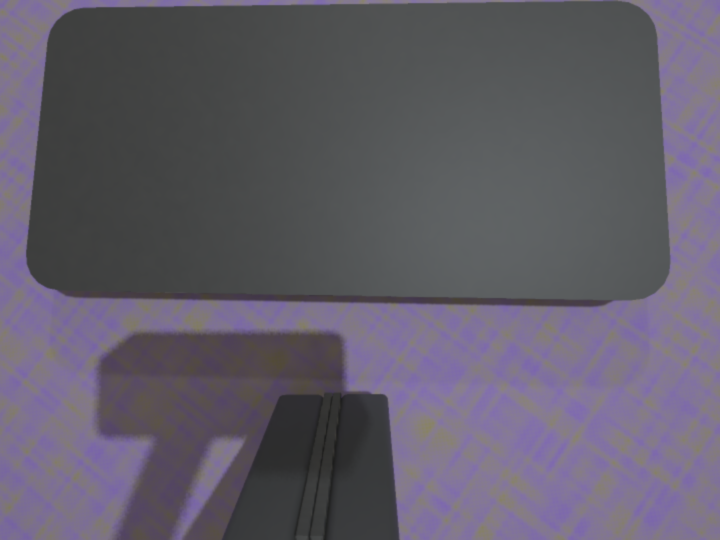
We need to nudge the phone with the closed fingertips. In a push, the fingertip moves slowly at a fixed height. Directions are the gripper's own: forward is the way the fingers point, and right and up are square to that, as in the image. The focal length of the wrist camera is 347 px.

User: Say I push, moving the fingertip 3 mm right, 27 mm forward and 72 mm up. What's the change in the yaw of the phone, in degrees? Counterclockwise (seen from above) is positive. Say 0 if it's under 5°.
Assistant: 0

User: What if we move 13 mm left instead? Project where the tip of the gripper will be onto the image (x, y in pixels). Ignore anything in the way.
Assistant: (286, 431)

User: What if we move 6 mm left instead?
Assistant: (310, 430)
